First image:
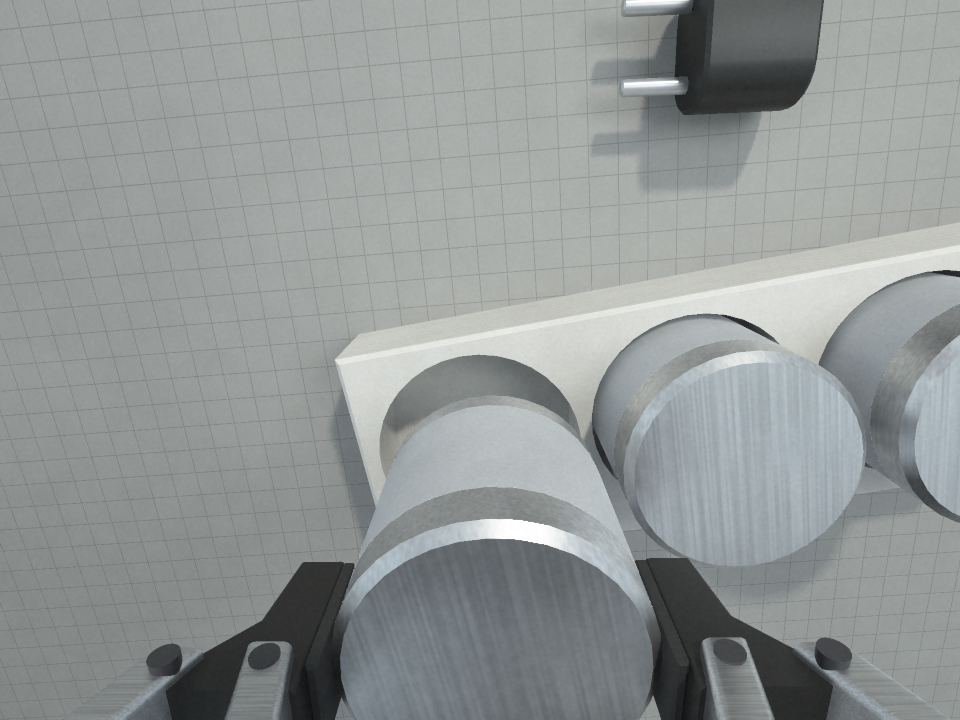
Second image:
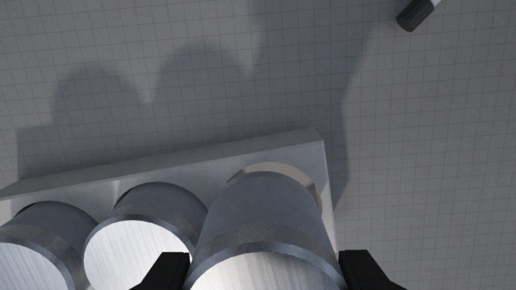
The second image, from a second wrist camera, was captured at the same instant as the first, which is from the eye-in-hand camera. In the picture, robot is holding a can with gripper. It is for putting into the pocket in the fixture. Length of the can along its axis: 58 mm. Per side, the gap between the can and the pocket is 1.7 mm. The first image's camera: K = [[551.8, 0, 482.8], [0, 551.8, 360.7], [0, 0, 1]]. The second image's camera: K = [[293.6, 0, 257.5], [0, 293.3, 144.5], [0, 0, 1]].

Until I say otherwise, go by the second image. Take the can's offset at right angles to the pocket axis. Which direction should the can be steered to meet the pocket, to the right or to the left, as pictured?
It should be steered to the right.
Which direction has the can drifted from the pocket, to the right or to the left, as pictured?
It has drifted to the left.
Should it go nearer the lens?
No
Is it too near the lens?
Yes
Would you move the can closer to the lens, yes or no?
No
